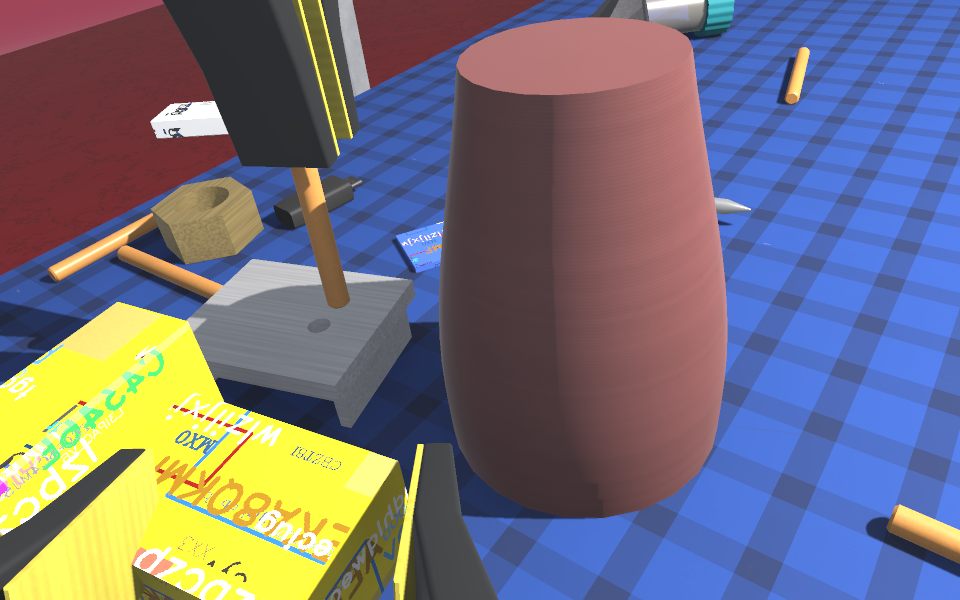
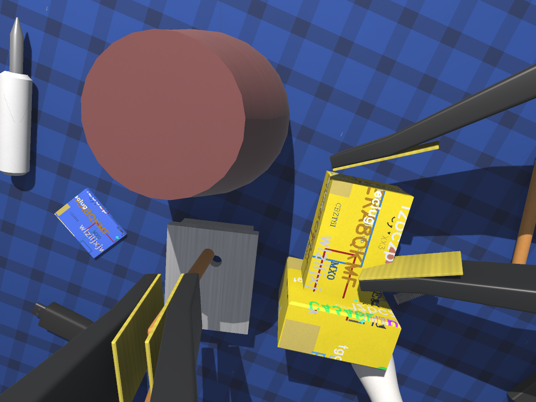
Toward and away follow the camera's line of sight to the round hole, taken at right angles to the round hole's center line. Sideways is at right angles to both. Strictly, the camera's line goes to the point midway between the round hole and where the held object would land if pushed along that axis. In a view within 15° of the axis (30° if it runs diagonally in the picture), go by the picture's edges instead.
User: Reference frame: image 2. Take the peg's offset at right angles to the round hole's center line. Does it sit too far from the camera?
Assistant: No.
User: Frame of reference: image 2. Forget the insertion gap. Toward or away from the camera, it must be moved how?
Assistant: Away from the camera
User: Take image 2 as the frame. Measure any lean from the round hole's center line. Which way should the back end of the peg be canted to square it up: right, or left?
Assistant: It should be canted right.
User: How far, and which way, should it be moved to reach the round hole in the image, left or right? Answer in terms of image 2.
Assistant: 4.7 mm right
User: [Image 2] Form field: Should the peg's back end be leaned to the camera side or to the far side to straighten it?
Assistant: The back end should be leaned 3° to the camera side.
